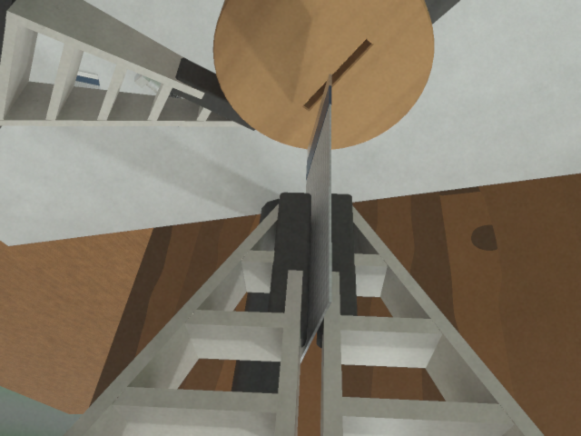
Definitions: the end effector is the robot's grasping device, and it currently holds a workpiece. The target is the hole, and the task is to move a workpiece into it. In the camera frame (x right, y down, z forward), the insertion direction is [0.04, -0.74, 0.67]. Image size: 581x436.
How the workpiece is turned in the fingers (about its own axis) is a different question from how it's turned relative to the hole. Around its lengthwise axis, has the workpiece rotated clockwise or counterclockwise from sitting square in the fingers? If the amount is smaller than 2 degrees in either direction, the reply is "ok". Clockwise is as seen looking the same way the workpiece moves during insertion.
clockwise
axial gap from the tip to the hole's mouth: 8.7 mm
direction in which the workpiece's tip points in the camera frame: [0.05, -0.75, 0.66]
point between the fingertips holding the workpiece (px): (315, 209)
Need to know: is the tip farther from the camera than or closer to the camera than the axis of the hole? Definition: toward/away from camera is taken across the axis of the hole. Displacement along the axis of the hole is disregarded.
farther
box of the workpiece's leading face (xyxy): [307, 74, 331, 148]
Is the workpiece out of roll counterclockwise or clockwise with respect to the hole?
counterclockwise
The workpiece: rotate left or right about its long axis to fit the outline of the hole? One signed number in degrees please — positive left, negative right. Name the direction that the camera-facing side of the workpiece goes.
-26.3
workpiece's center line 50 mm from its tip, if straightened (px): (314, 334)
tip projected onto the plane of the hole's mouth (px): (319, 91)
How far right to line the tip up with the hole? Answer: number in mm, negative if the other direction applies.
3.6
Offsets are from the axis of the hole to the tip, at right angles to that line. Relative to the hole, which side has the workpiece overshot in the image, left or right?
Left
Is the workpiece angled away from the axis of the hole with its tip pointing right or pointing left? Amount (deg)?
right, 0.4 degrees
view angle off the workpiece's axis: 35.8 degrees
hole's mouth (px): (335, 77)
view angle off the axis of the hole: 31.3 degrees
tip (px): (318, 114)
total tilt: 0.4 degrees
